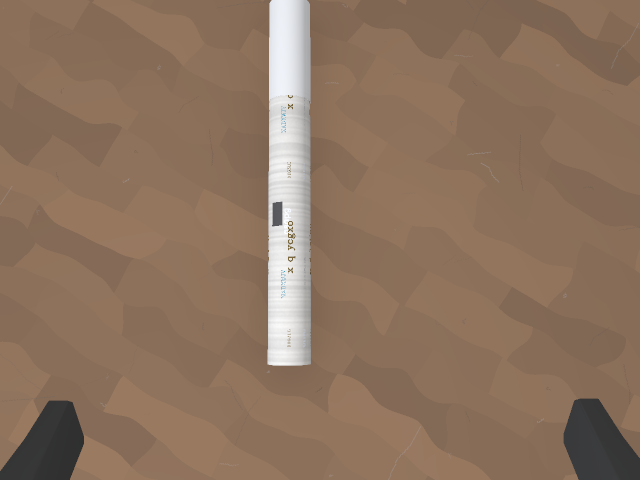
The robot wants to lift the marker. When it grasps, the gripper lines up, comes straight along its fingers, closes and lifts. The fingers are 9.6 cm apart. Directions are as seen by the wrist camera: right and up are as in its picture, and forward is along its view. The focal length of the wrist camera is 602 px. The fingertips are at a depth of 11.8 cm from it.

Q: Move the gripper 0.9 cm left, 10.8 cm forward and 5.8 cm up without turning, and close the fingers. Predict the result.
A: It's held firmly, and lifts cleanly.

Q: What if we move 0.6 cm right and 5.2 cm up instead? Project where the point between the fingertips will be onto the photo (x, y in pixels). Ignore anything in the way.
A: [353, 155]

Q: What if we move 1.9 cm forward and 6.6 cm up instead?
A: [322, 103]

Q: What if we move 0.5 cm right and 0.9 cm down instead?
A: [348, 463]

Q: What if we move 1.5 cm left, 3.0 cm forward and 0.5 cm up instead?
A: [260, 364]

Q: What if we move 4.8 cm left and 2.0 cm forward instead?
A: [115, 392]

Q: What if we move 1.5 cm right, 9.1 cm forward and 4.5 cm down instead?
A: [366, 471]
